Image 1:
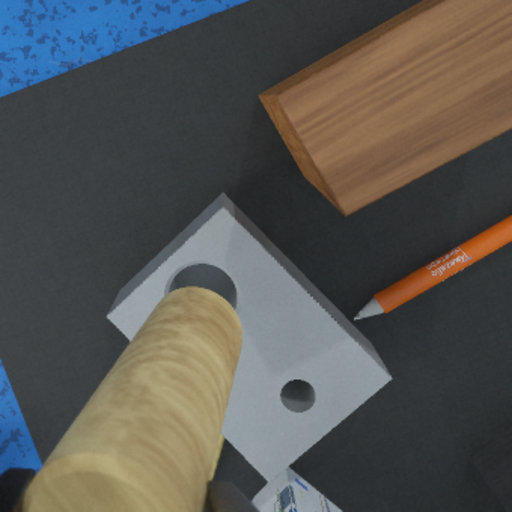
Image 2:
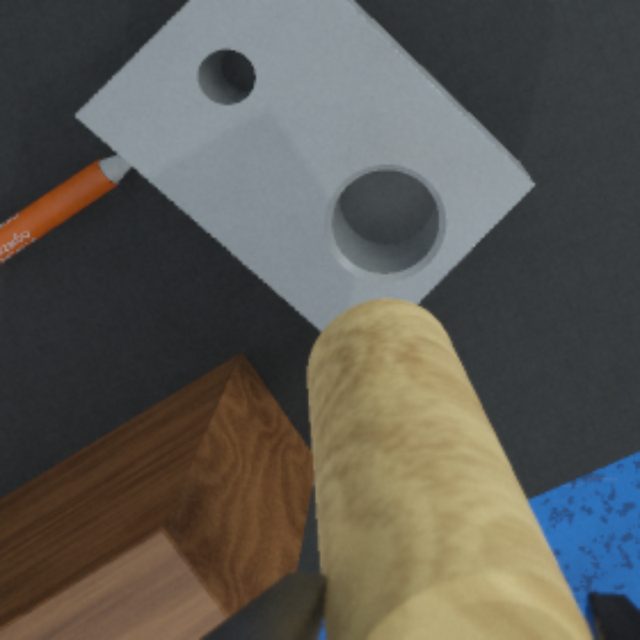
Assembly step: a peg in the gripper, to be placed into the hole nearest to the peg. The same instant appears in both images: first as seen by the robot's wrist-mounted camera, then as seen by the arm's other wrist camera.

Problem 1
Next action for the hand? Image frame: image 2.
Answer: Tilt the peg's back end 7.7° left, pivoting on its leading end. Move the peg 1.0 mm left and 13.8 mm to the near side. Then slide it straight in.
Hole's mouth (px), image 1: [202, 298]
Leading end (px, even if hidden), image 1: [196, 330]
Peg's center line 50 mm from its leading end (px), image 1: [161, 407]
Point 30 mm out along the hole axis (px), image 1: [200, 324]
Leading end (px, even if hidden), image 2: [380, 364]
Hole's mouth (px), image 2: [385, 223]
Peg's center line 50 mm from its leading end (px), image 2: [413, 488]
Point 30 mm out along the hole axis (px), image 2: [383, 253]
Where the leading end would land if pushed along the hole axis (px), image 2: [386, 268]
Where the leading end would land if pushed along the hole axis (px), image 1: [202, 269]
